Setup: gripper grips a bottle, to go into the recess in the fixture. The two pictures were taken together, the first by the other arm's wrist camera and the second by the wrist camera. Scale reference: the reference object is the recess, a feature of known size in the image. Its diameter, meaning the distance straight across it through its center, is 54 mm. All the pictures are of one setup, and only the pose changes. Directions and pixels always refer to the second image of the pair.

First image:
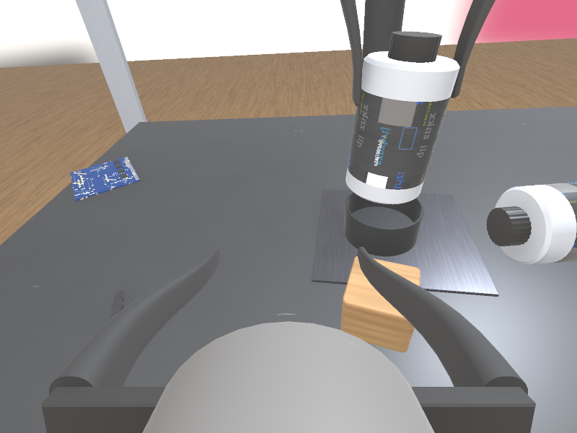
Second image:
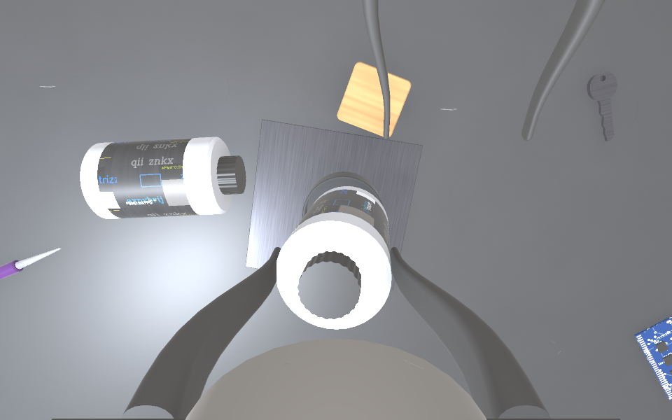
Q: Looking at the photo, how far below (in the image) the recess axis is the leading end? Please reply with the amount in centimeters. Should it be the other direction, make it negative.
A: 0.1

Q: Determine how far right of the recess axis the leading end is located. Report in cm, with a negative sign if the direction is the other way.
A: 0.3
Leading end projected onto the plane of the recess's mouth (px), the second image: [347, 219]

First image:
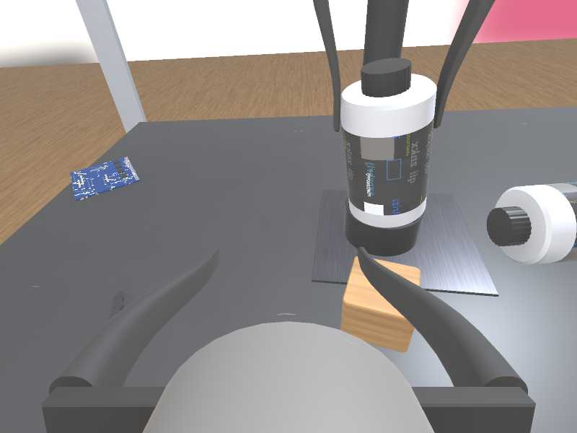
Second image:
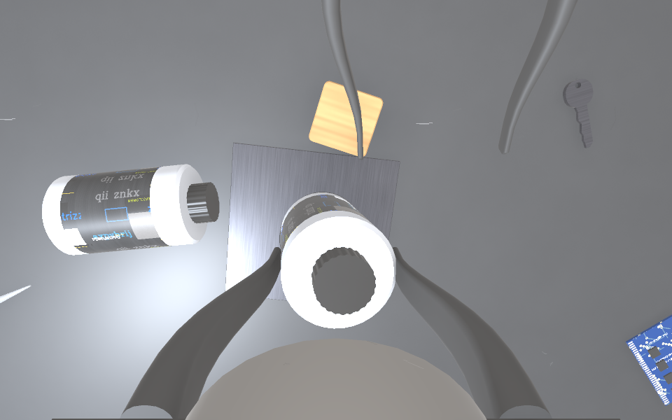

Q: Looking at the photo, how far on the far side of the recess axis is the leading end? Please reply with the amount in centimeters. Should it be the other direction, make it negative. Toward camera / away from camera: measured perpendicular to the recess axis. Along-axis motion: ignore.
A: -0.7
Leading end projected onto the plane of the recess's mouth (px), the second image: [321, 229]

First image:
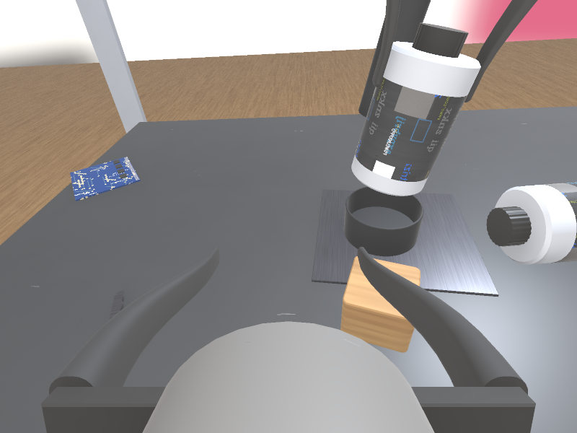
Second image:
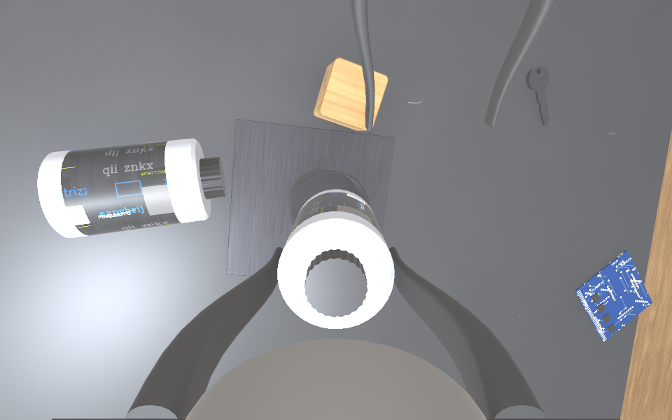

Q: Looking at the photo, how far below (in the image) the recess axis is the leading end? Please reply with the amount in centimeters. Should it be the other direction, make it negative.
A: 0.7

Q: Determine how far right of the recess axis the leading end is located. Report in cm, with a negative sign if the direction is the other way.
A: -0.1
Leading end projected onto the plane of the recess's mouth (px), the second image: [330, 221]

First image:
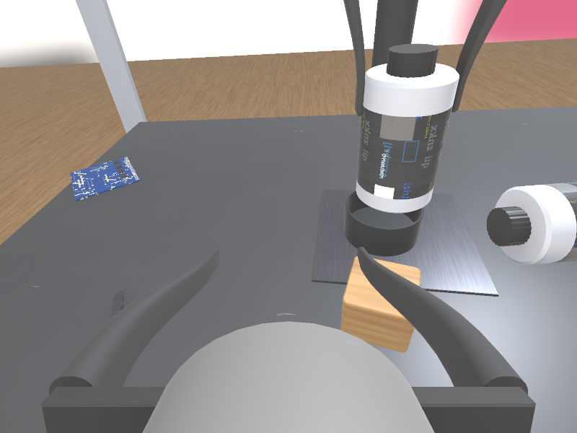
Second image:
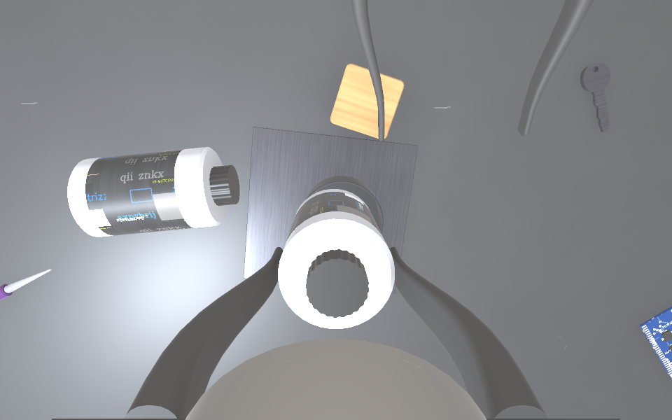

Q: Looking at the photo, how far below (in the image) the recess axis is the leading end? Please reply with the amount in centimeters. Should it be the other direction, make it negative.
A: 0.1

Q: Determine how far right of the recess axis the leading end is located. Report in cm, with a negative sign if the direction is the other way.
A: -0.5
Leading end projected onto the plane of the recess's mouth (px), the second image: [333, 224]
